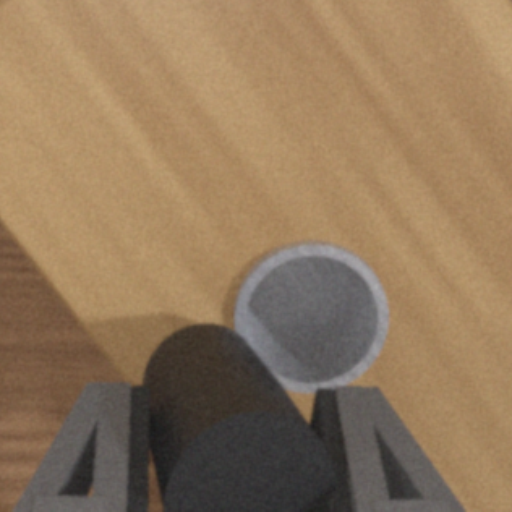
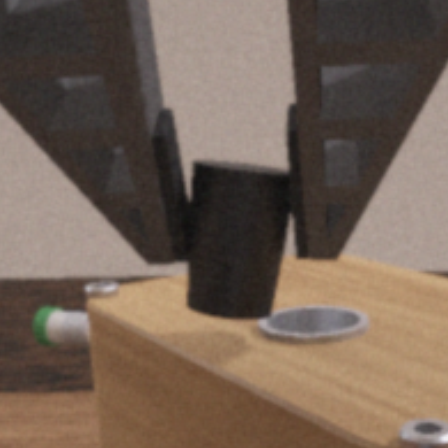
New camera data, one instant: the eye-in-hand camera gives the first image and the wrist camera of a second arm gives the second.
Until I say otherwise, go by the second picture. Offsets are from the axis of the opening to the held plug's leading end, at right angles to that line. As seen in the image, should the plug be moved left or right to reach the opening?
Right
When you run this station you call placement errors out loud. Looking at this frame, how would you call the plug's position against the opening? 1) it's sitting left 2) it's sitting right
1
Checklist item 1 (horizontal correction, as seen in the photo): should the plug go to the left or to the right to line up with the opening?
Right
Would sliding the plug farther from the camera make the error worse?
No
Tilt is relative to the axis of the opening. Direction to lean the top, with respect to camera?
Toward the camera.
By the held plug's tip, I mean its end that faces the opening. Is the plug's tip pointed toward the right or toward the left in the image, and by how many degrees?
Toward the left, 9°
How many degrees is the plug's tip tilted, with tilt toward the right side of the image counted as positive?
-9°
